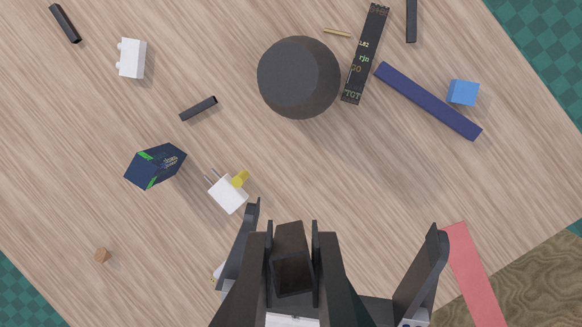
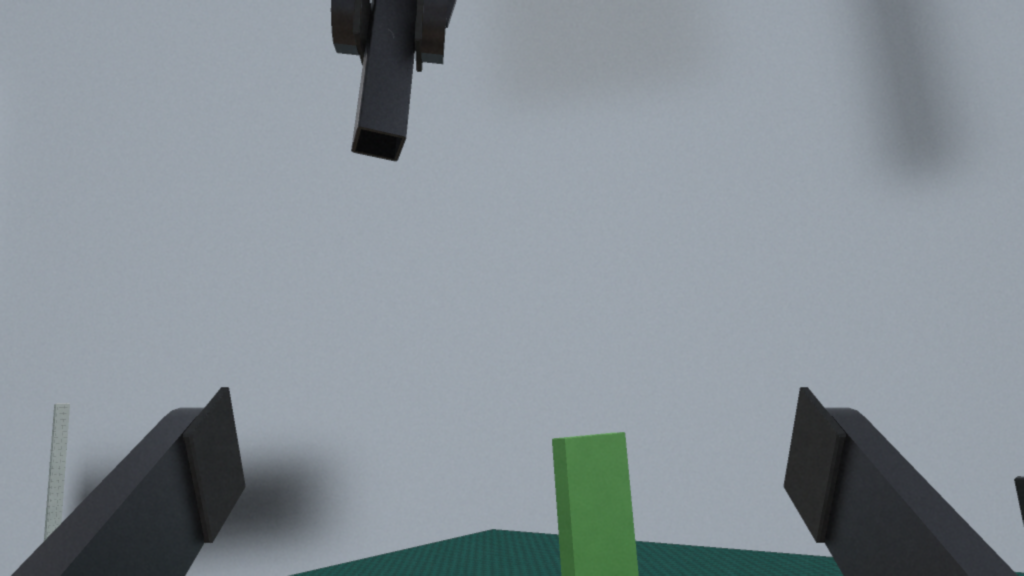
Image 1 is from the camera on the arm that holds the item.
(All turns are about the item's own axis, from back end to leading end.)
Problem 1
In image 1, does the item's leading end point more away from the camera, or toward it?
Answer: away
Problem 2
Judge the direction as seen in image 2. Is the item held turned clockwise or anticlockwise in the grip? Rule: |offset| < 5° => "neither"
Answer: clockwise
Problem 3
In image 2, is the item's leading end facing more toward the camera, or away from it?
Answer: toward
